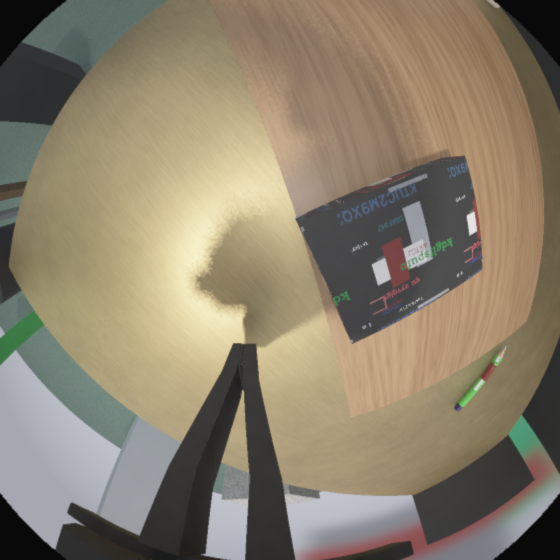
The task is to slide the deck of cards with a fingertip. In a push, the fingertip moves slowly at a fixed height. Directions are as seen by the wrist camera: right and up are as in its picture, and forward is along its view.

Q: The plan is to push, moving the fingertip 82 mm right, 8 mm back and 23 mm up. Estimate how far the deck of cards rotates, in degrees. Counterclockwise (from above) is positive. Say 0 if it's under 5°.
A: 25

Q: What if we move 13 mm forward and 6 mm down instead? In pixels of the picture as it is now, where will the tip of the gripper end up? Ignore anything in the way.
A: [249, 359]

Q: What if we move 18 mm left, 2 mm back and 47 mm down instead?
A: [221, 423]

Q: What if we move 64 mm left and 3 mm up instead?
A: [147, 344]
